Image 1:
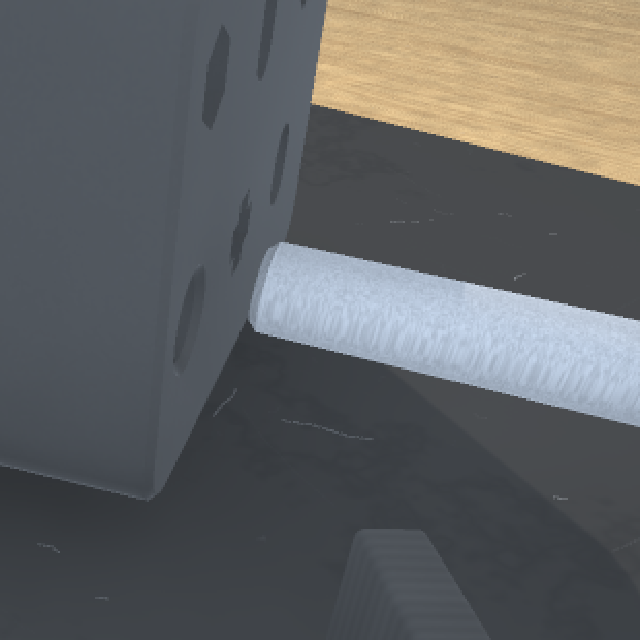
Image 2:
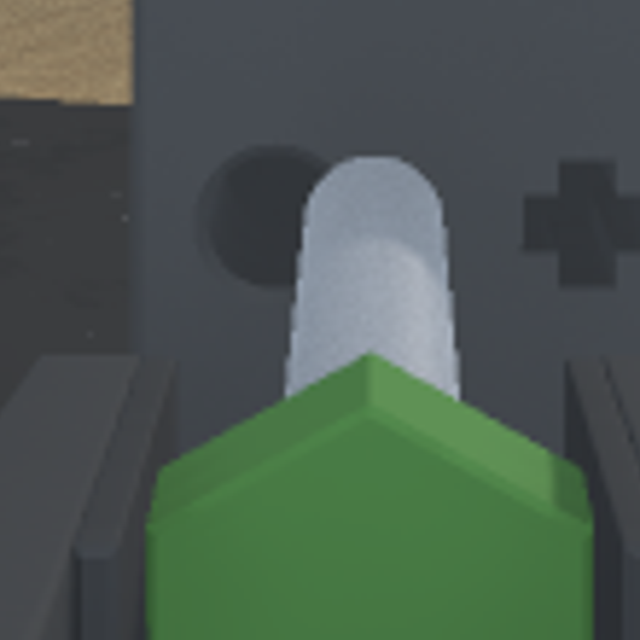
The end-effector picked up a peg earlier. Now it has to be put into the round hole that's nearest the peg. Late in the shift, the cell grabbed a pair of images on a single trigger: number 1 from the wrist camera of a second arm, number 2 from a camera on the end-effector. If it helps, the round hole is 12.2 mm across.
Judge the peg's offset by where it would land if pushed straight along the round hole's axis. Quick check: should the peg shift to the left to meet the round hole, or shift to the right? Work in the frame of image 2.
It should shift to the left.

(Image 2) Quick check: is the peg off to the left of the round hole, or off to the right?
It's off to the right.

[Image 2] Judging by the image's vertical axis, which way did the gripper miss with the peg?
Up

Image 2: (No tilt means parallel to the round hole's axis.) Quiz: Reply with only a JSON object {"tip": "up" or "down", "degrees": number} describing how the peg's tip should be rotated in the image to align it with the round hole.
{"tip": "down", "degrees": 4}

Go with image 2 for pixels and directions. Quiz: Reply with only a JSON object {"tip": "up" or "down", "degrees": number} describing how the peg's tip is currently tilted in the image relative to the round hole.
{"tip": "up", "degrees": 4}
